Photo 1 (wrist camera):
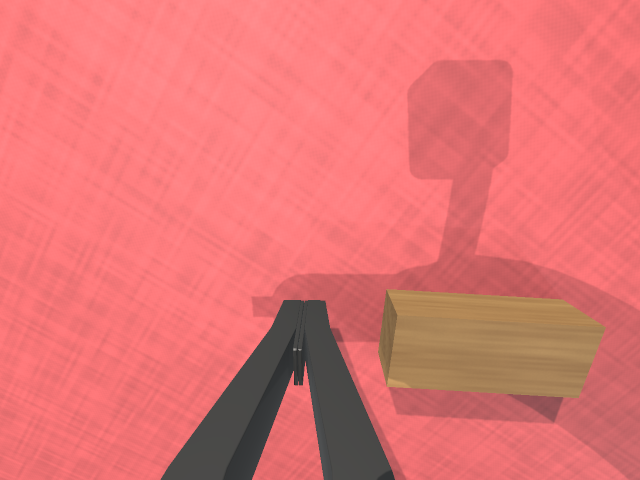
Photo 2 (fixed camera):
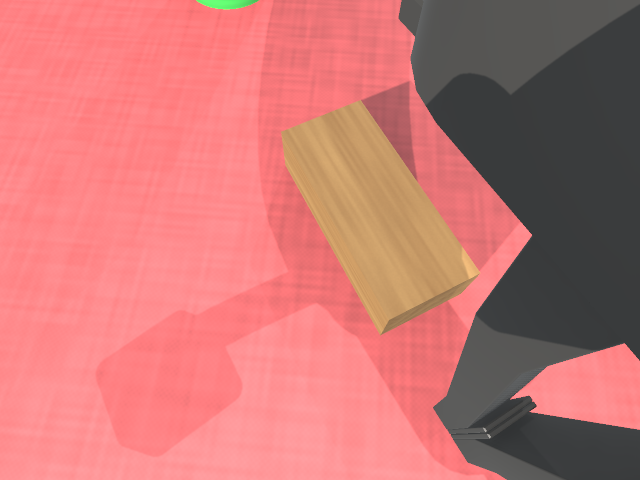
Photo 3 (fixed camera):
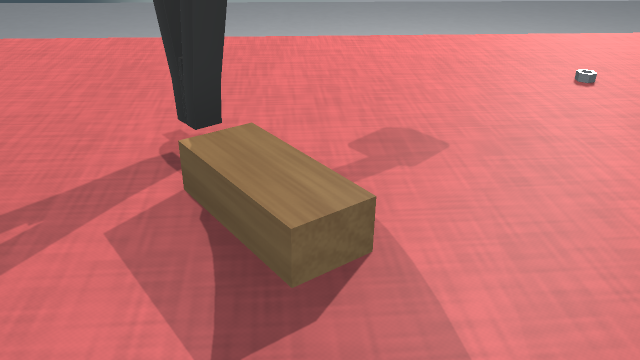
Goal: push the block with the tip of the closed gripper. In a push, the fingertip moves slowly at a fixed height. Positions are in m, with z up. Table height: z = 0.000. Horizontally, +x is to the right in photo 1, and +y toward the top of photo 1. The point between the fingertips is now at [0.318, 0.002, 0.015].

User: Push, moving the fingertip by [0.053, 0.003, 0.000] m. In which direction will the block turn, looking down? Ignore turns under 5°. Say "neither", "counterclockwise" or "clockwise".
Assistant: clockwise
